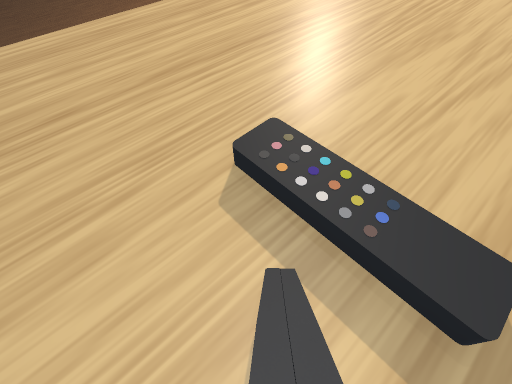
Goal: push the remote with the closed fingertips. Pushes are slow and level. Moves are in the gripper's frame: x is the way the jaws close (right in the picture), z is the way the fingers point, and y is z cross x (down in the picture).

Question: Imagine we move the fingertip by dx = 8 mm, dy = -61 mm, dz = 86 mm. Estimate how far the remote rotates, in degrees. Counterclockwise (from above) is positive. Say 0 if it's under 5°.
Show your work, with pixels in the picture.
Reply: The push goes from [279, 272] to [284, 133].
In the picture, it goes mostly up.
The center of mass is at [347, 205].
The push's line passes left of the center of mass.
Pushing up, left of the center of mass, turns it clockwise.
Answer: -24

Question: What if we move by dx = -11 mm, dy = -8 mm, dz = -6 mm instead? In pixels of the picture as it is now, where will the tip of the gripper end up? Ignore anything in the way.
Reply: [258, 265]

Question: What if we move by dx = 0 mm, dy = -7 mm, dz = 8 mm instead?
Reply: [279, 252]

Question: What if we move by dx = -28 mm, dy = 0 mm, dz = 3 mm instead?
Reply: [225, 268]

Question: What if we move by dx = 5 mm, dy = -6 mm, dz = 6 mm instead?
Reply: [287, 256]

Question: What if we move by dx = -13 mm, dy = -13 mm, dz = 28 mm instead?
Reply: [255, 225]

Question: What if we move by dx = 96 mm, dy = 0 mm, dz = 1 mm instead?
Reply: [470, 273]
